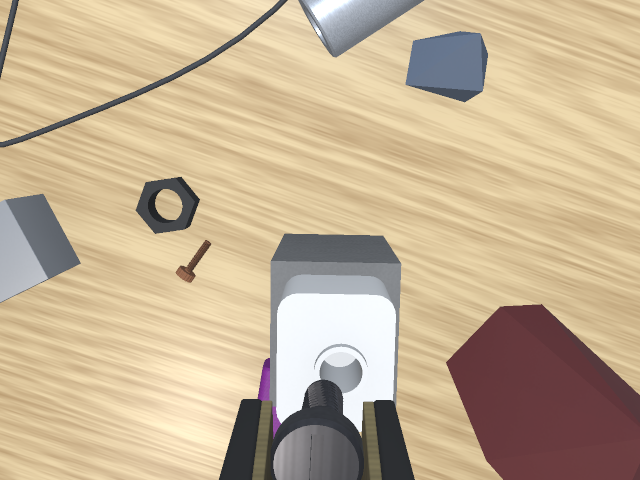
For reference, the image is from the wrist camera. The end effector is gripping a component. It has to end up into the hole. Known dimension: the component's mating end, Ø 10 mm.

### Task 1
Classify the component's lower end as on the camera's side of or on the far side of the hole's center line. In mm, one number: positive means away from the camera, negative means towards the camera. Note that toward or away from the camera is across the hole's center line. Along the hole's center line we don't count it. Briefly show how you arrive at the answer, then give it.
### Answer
Tip at (323, 397), hole at (340, 372)
Gap along the axis ≈ 2.2 mm
Pushed straight in, it lands at (323, 394)
Its miss has a component of 21.2 px away from the camera
Scale that way ≈ 3.78 px/mm
Offset = 21.2 / 3.78 = 5.6 mm
Answer: 5.6

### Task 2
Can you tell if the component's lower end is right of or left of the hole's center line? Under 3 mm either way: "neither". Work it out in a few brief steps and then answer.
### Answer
Tip at (323, 397), hole at (340, 372)
Gap along the axis ≈ 2.2 mm
Pushed straight in, it lands at (323, 394)
Its miss has a component of 17.7 px left
Scale that way ≈ 3.93 px/mm
Offset = 17.7 / 3.93 = 4.5 mm
Answer: left

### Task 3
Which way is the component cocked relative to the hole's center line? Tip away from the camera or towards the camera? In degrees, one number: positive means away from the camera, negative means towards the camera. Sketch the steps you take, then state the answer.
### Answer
Tip at (323, 397)
30 mm back along its center line: (317, 452)
If it were straight, that would be at (322, 452)
The difference has a component of 0.3 px away from the camera
At about 4.59 px/mm, that's 0.3 / 4.59 = 0.1 mm
Its back end leans asin(0.1 / 30) = 0° that way
Answer: 0

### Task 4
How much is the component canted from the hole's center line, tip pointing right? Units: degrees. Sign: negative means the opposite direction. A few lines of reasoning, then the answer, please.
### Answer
Tip at (323, 397)
30 mm back along its center line: (317, 452)
If it were straight, that would be at (322, 452)
The difference has a component of 5.4 px left
At about 4.85 px/mm, that's 5.4 / 4.85 = 1.1 mm
Its back end leans asin(1.1 / 30) = 2° that way, so its tip points right
Answer: 2

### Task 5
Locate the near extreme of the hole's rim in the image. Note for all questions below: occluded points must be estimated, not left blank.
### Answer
(340, 352)

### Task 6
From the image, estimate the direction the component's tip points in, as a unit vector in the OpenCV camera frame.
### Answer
[0.05, -0.14, 0.99]

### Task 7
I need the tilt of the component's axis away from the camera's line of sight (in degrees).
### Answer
22

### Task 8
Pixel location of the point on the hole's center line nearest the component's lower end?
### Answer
(341, 375)
